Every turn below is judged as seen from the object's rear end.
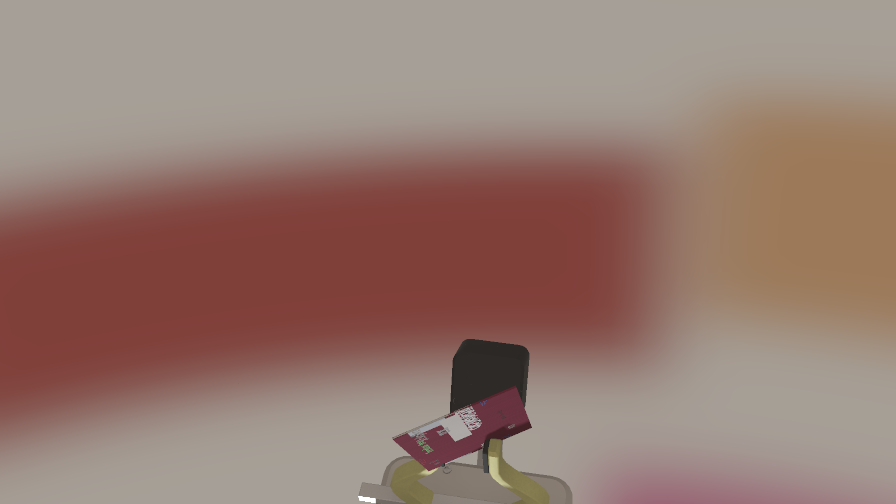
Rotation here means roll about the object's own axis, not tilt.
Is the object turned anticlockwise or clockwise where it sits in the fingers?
Clockwise
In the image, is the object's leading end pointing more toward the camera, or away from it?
Toward
